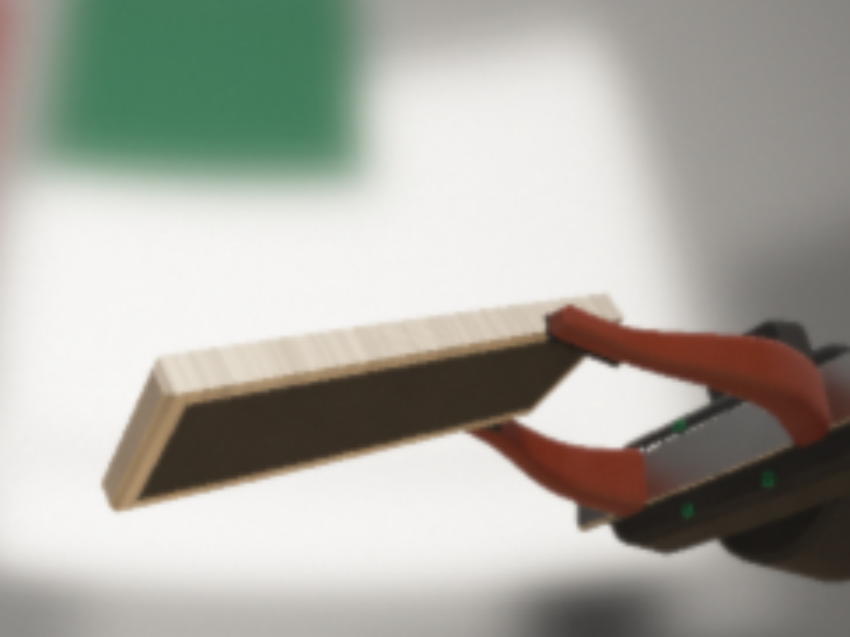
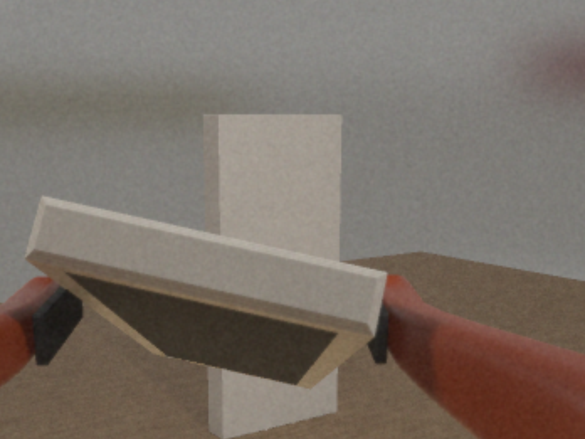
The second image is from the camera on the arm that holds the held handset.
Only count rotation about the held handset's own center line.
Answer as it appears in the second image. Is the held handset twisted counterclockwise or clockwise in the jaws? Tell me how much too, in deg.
13° clockwise
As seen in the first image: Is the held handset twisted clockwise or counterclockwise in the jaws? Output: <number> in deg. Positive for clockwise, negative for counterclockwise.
-13
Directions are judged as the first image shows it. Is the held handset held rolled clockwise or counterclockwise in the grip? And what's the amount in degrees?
13° counterclockwise
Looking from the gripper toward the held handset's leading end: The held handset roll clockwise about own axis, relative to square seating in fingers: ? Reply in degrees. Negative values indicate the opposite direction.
+13
